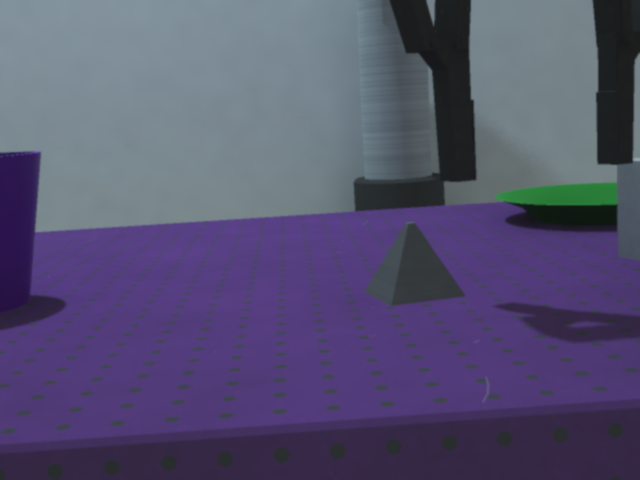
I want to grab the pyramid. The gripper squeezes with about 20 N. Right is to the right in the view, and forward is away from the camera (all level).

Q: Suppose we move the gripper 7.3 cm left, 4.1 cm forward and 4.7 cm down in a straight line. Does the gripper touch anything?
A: No
